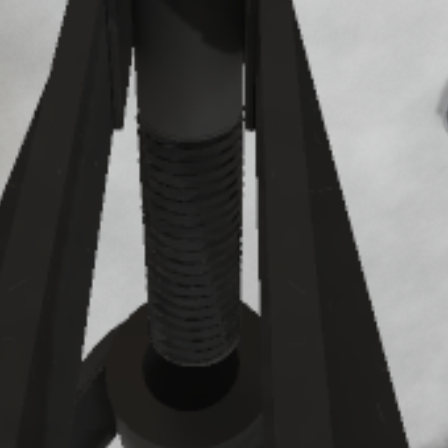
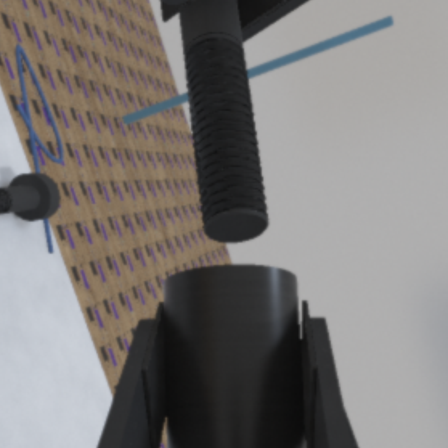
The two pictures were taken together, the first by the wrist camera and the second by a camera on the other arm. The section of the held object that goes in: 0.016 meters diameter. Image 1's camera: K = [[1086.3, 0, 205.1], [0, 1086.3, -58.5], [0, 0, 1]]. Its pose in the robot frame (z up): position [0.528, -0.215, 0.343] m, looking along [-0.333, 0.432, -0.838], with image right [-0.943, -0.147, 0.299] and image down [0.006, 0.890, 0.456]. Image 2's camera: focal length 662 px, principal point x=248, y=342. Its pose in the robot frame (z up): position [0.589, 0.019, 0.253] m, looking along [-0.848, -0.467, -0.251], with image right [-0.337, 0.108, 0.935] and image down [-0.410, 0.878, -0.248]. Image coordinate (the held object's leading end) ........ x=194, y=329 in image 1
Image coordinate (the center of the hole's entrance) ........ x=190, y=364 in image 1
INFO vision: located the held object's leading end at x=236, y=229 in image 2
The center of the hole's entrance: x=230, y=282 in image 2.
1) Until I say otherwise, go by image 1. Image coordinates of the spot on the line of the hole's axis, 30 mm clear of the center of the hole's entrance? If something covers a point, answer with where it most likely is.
x=174, y=267
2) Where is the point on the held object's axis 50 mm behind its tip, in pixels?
x=190, y=100
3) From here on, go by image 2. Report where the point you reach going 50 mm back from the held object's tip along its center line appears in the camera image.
x=213, y=54
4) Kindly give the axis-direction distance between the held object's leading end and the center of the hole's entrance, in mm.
13 mm
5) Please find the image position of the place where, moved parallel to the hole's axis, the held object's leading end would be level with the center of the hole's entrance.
x=238, y=283
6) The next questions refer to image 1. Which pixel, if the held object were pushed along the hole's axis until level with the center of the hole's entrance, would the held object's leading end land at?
x=201, y=369
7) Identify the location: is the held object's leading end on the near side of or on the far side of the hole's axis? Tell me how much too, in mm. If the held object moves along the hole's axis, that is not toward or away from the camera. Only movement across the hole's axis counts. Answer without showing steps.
near side, 1 mm
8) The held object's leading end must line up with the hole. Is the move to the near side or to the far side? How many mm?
far side, 1 mm
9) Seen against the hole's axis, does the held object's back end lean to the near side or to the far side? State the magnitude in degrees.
far side, 8°
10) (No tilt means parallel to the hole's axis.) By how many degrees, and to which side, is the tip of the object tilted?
5° to the left
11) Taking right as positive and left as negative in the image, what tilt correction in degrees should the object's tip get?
5°
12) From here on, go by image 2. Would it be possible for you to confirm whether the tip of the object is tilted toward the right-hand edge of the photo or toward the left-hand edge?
It is tilted toward the right-hand edge.
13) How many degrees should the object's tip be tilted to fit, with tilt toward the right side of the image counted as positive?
-4°
